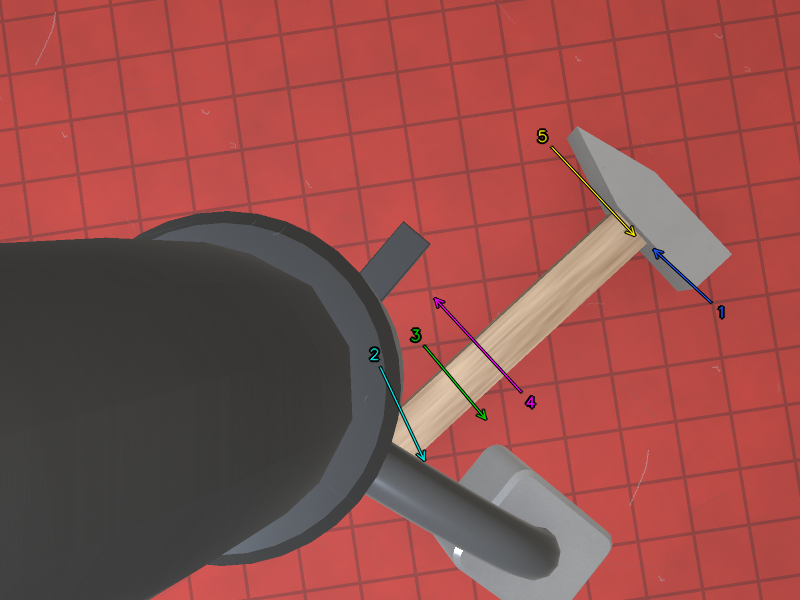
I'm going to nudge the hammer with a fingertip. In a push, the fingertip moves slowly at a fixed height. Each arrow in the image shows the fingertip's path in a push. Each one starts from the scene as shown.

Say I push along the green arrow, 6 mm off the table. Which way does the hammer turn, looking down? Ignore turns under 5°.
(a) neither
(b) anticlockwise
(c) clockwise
b

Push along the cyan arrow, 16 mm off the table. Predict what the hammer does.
It slides, and turns counterclockwise by about 10° (seen from above).
